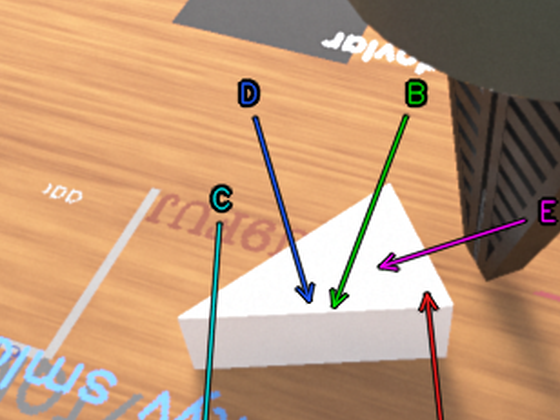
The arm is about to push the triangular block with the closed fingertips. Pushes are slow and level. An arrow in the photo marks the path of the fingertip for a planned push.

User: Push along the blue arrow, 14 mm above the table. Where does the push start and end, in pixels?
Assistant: From (255, 118) to (309, 300)

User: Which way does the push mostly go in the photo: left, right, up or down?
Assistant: down

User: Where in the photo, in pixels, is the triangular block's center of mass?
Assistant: (343, 293)

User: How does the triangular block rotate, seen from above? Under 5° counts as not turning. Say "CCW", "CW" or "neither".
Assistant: CCW
